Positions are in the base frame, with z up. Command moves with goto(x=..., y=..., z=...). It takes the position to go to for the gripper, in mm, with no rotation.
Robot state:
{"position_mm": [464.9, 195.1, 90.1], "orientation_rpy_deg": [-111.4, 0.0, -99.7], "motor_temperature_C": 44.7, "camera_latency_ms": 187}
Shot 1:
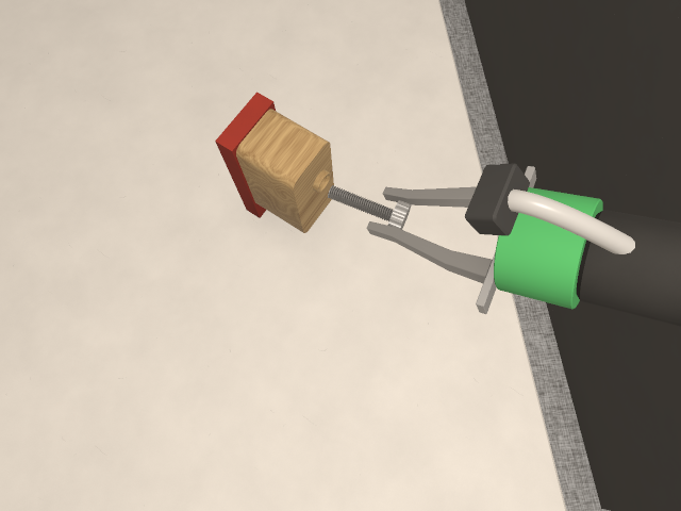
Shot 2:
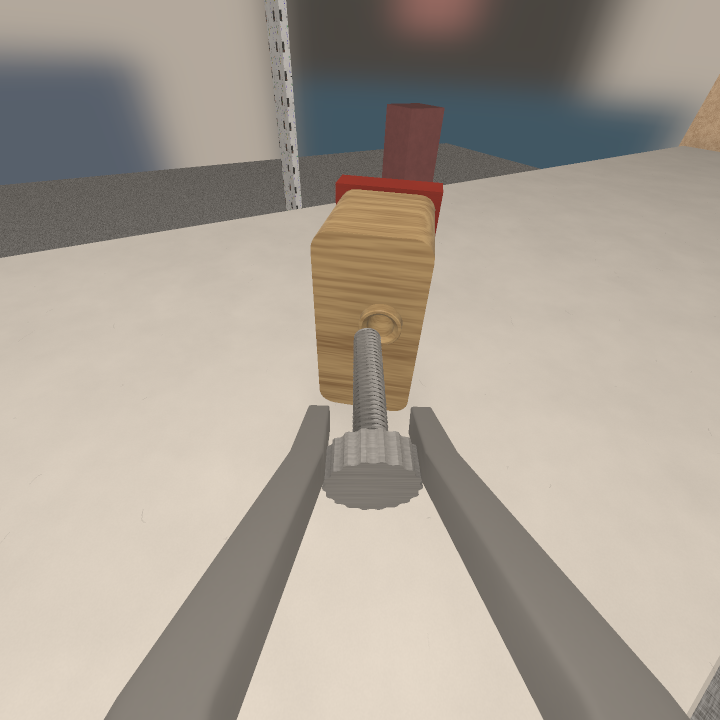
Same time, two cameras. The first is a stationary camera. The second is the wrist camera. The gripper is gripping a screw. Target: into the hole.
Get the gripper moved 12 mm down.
goto(x=464.9, y=195.1, z=78.1)

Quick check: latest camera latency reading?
187 ms
